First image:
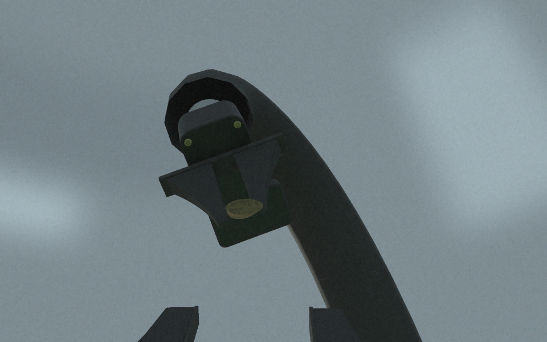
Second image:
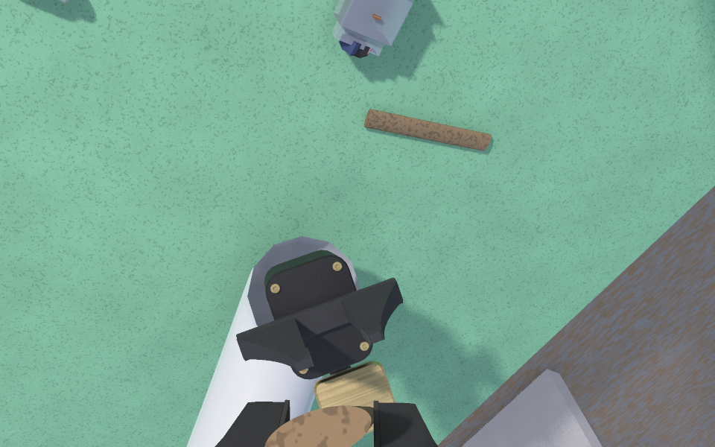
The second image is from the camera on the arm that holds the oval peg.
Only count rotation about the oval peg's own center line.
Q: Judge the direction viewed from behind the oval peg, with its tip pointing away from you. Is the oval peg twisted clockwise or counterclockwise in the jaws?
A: Counterclockwise
